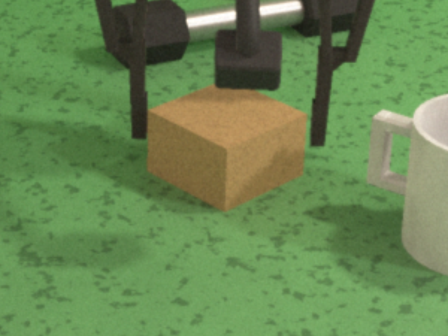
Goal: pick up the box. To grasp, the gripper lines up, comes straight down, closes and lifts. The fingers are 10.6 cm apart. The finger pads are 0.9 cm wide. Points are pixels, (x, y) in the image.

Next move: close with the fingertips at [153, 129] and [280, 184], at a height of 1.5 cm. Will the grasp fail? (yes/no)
no
